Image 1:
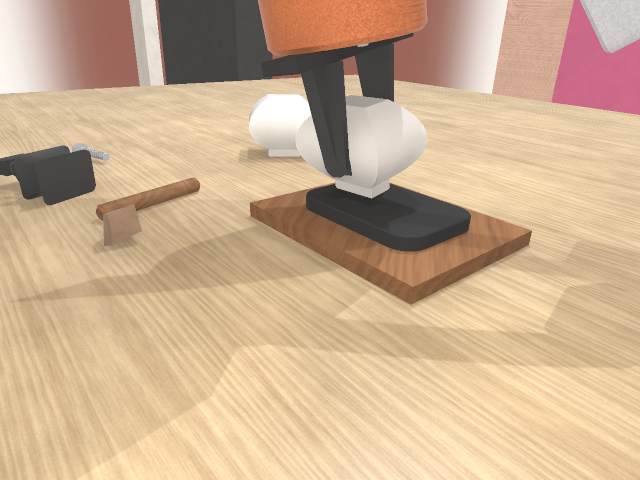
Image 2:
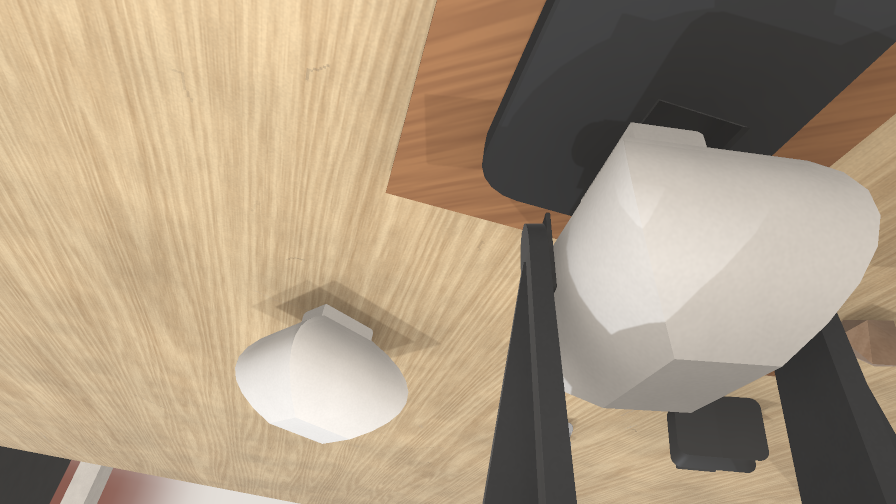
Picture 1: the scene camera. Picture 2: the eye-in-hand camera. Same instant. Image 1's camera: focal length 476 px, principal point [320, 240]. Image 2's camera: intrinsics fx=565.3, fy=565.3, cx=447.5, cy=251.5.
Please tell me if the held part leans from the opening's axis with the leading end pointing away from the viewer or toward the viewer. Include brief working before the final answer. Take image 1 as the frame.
If it were straight, the held part would be seen about 72° from end-on
It's seen about 67° from end-on
Its tail end leans 72 - 67 = 5° toward the viewer, so its leading end points away from the viewer
Answer: Away

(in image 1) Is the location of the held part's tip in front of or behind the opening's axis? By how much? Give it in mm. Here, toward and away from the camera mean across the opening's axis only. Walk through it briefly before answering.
Image 1: leading end at [362, 188], opening at [352, 197]
Image 2: leading end at [634, 168], opening at [659, 166]
Let g be the gap along the axis, d the offset away from image 1's camera, and s the offset to the right in image 1
s ≈ 5.3 mm
In image 1 it looks 5.0 mm out along the axis: 0.94 g + 0.33 d = 5.0
In image 2 it looks -5.0 mm across the axis (right is positive): -0.99 d - 0.16 s = -5.0
Solving: g = 3.8 mm, d = 4.2 mm
Answer: Behind, 4.2 mm

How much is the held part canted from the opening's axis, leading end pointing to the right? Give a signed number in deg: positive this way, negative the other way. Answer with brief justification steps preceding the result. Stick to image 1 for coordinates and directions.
Leading end at [362, 188]
30 mm back along its center line: [359, 136]
If it were straight, that would be at [365, 134]
The difference has a component of 6.5 px to the left
At about 1.89 px/mm, that's 6.5 / 1.89 = 3.4 mm
Its tail end leans asin(3.4 / 30) = 7° that way, so its leading end points to the right
Answer: +7

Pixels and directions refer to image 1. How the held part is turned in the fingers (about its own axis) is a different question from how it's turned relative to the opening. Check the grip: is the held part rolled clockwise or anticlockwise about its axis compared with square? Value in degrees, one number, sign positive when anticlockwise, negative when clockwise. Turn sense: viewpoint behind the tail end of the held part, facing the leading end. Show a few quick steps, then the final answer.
Across its leading end, its midline runs from [345, 184] to [380, 193]
Square in the fingers, that would run from [343, 185] to [382, 192]
So it's rolled about 10° clockwise
Answer: -10

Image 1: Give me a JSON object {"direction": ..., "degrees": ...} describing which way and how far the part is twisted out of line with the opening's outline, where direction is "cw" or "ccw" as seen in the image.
{"direction": "ccw", "degrees": 4}

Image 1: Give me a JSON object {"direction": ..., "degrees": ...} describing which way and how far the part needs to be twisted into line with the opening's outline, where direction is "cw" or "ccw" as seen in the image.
{"direction": "cw", "degrees": 4}
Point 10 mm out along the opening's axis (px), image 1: [353, 179]
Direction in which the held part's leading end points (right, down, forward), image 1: [0.09, 0.87, 0.48]
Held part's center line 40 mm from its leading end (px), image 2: [673, 343]
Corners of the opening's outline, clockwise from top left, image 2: [659, 103], [743, 129], [659, 217], [588, 197]
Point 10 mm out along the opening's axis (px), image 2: [663, 200]
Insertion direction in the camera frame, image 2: [0.13, -0.81, 0.56]
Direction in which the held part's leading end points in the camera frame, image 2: [0.00, -0.85, 0.52]
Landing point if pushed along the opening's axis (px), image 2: [633, 155]
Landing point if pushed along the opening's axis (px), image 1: [361, 195]

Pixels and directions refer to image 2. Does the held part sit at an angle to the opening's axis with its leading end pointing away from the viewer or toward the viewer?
Toward

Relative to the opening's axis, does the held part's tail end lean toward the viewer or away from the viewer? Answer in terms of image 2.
Away
